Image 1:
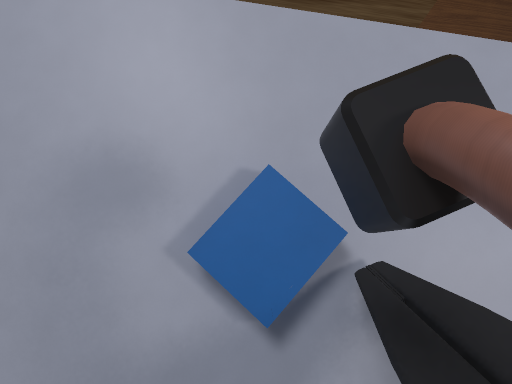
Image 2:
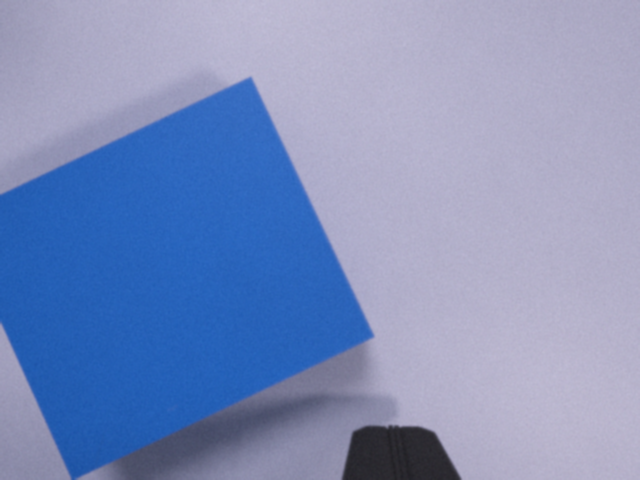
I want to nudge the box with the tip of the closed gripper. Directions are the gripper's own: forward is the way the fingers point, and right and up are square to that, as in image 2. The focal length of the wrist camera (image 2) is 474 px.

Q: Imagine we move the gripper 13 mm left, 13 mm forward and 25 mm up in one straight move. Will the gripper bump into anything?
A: Yes.
